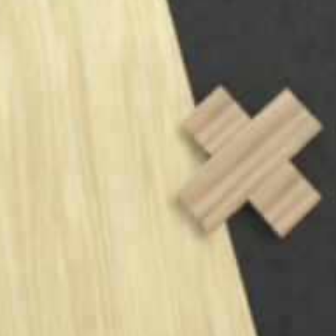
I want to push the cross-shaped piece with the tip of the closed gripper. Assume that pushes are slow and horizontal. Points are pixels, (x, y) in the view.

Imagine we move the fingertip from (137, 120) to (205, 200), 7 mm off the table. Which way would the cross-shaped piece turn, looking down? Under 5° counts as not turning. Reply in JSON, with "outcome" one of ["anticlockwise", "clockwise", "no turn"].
{"outcome": "anticlockwise"}
